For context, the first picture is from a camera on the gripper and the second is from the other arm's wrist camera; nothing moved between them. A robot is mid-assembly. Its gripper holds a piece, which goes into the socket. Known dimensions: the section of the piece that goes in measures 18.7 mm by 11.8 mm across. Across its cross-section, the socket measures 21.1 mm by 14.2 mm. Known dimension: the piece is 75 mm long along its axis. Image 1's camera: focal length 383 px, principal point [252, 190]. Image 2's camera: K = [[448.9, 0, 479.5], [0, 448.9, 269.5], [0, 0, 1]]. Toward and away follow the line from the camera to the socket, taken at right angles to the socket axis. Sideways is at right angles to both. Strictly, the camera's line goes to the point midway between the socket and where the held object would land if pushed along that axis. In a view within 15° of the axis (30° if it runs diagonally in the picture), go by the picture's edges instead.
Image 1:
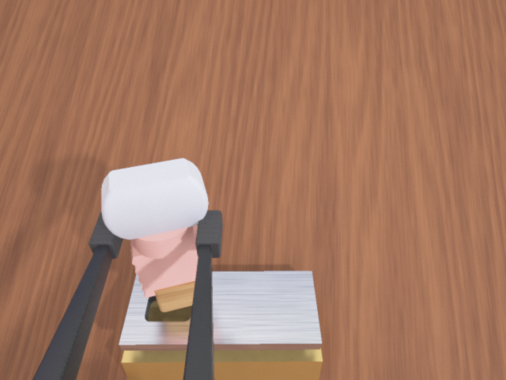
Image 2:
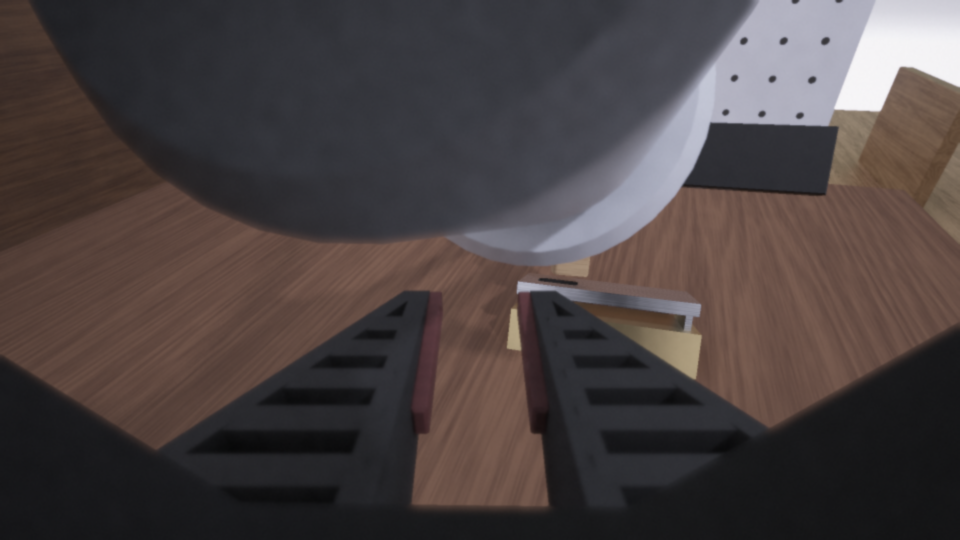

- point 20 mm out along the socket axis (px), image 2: [562, 244]
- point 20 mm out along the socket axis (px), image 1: [162, 283]
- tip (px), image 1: [179, 297]
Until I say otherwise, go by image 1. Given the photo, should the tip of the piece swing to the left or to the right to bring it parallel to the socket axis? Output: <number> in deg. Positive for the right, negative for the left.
0
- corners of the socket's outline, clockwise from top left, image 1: [149, 293], [193, 293], [190, 321], [143, 322]
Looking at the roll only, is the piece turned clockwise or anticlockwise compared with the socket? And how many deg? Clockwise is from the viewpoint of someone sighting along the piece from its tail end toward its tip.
anticlockwise, 16°
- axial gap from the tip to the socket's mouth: 4.3 mm
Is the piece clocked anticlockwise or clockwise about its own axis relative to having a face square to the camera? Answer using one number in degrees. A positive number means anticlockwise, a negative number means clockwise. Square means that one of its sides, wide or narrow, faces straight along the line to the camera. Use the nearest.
-4
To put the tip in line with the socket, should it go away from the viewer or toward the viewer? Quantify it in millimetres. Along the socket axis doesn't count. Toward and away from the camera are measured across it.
toward, 0.7 mm
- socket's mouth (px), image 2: [558, 281]
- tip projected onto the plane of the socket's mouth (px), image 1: [181, 302]
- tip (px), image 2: [568, 274]
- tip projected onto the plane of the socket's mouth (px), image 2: [568, 281]
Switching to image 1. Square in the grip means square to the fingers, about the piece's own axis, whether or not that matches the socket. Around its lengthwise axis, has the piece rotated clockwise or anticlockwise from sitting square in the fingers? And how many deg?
anticlockwise, 16°
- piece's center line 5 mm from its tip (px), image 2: [569, 265]
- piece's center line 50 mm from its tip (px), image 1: [162, 225]
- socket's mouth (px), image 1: [169, 307]
